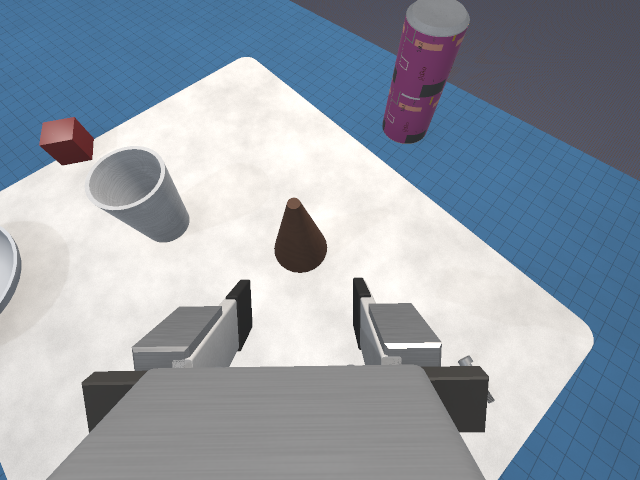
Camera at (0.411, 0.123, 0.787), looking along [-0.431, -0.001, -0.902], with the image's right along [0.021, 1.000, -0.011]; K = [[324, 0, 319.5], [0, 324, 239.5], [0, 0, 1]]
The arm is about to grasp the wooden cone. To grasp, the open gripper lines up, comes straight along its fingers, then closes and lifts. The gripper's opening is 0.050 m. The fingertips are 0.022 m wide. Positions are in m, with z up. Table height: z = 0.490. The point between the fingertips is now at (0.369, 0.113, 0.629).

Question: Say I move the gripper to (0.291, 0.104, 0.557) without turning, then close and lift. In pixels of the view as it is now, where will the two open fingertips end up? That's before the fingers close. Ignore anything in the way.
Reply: (264, 229) and (327, 228)

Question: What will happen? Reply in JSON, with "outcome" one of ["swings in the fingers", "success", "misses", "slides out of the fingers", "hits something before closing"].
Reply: {"outcome": "slides out of the fingers"}

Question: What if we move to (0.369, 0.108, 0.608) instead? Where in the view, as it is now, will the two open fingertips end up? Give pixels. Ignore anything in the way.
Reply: (250, 313) and (340, 312)

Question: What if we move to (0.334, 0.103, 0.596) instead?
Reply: (249, 262) and (328, 261)
